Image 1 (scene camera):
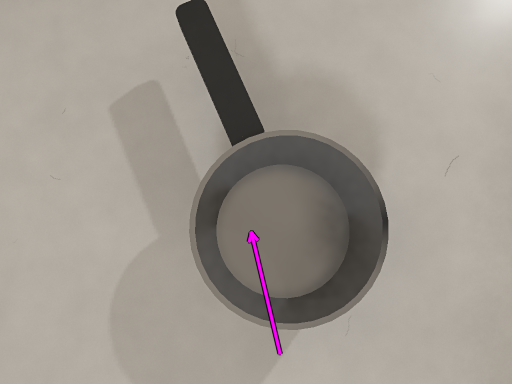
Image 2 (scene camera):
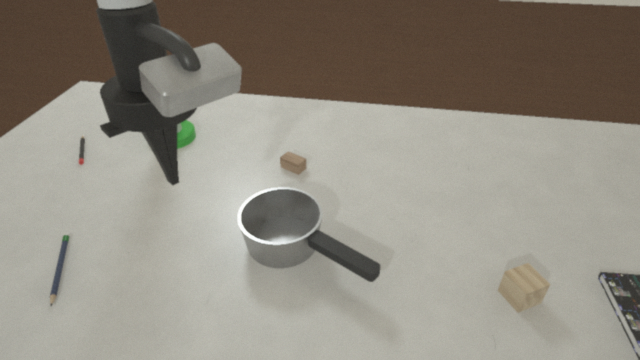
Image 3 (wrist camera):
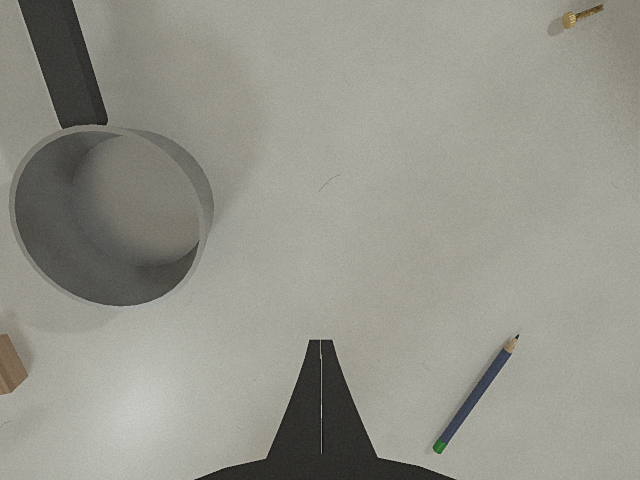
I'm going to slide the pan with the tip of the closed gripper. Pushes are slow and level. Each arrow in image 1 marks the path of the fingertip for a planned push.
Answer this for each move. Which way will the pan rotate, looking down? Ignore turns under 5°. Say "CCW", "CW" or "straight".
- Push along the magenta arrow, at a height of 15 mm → CW
